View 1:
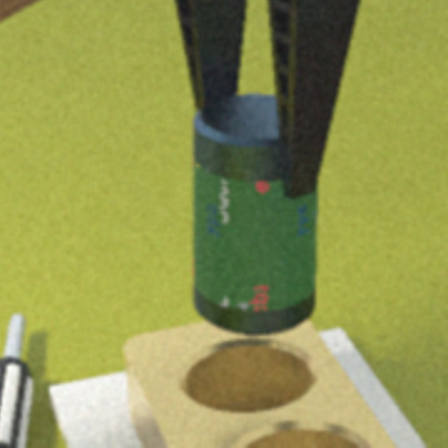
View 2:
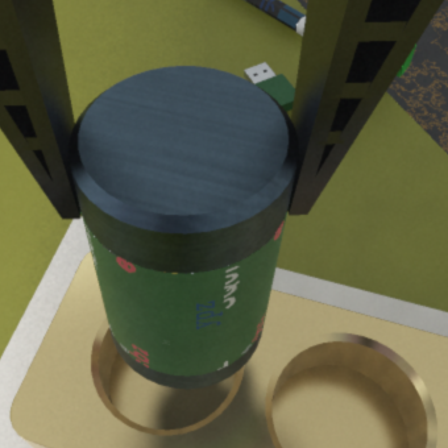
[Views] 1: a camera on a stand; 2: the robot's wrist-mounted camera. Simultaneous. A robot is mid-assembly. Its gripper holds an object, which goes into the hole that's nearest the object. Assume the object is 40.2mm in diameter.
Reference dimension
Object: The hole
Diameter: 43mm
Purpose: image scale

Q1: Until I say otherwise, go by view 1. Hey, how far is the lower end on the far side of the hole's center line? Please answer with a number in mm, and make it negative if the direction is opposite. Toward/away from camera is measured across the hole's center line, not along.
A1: -6.2

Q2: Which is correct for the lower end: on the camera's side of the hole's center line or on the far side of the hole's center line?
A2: camera's side

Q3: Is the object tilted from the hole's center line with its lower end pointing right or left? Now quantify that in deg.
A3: left, 4 degrees

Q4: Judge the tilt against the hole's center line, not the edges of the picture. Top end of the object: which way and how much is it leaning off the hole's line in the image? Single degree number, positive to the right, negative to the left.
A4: 4°

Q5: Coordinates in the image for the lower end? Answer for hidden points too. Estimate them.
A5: (254, 307)

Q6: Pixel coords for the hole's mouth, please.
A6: (247, 374)

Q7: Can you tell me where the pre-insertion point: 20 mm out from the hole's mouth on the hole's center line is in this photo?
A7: (243, 320)

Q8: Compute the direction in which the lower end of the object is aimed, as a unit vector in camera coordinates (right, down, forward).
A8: [0.01, 0.97, 0.25]

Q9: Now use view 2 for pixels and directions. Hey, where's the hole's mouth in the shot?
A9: (167, 354)

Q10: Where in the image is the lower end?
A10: (186, 317)

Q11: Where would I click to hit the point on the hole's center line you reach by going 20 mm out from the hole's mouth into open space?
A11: (161, 328)

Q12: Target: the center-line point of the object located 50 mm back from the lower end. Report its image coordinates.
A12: (184, 197)

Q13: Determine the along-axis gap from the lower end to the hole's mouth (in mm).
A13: 27.8 mm

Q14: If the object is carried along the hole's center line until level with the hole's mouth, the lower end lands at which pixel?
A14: (191, 355)

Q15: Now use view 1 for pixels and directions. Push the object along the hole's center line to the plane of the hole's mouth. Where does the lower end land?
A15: (259, 383)

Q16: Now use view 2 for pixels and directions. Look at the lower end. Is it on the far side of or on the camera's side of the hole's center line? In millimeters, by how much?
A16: camera's side, 1.5 mm

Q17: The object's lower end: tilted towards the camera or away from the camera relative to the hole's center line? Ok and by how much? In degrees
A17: towards, 3 degrees

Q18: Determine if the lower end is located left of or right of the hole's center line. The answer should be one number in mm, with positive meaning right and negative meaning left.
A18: +7.0
